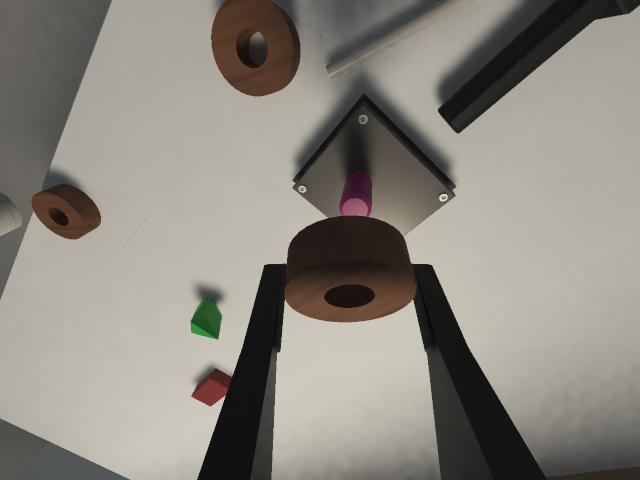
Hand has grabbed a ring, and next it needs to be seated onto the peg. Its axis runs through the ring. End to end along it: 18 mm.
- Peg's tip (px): [355, 209]
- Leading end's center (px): [346, 255]
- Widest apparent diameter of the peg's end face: 25 px
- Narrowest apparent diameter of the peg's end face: 23 px
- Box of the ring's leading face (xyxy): [288, 214, 406, 284]
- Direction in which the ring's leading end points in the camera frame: [0.00, -0.78, 0.62]
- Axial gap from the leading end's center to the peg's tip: 44.9 mm
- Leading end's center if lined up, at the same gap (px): [348, 259]
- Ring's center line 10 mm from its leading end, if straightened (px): [344, 270]
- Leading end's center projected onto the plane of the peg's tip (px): [353, 206]

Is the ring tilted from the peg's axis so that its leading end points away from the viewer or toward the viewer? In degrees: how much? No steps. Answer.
19° toward

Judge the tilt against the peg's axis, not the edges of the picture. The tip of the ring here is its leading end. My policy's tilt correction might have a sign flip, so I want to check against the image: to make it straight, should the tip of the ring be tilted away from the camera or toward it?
The tip should be tilted away from the camera.

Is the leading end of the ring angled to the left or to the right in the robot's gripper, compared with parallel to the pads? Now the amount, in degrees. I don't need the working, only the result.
0°

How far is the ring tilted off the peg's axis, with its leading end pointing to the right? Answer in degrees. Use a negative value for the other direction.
-10

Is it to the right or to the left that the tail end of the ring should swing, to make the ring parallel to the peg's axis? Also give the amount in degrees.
10° left

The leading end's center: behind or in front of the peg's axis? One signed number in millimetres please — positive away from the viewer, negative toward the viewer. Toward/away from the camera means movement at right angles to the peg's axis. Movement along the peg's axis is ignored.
-2.0
